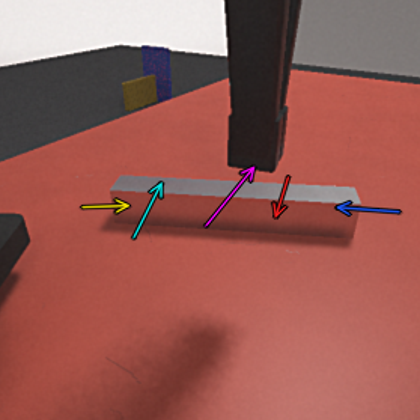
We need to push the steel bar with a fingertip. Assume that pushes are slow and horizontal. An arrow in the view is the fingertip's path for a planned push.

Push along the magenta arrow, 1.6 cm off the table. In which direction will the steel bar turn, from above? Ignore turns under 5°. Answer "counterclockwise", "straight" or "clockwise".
clockwise
